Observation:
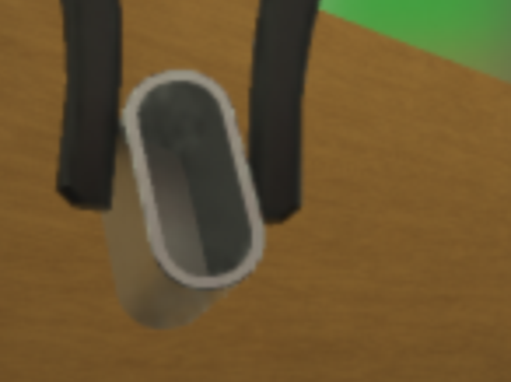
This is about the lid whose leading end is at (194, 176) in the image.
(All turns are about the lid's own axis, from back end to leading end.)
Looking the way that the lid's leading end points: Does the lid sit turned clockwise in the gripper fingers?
yes
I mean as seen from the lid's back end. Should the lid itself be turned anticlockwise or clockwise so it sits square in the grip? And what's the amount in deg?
15.1° anticlockwise
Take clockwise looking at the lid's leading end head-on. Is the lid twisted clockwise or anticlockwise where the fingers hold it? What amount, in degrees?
15.1° anticlockwise
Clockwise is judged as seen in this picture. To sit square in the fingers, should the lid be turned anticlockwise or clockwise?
clockwise
